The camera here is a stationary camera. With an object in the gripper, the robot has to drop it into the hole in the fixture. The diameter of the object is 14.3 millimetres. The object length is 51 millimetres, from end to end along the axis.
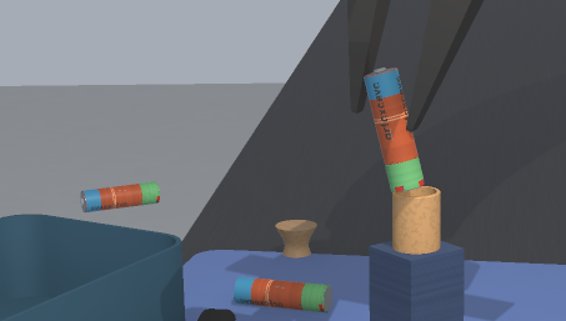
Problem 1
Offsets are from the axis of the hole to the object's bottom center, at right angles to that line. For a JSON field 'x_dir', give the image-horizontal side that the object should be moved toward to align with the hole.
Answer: right
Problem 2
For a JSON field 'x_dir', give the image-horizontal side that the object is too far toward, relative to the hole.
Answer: left
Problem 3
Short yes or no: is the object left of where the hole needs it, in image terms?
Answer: Yes
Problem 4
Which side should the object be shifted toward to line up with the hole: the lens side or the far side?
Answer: the far side
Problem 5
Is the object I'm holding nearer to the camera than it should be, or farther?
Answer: It's nearer than it should be.
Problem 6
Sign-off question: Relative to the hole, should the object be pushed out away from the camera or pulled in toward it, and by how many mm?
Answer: Out away from the camera, 7.2 mm
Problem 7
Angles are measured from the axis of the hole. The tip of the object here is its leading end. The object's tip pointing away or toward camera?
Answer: toward
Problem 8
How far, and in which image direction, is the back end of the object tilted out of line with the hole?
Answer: 13° to the left
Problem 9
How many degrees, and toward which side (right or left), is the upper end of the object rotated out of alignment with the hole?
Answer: 13° to the left
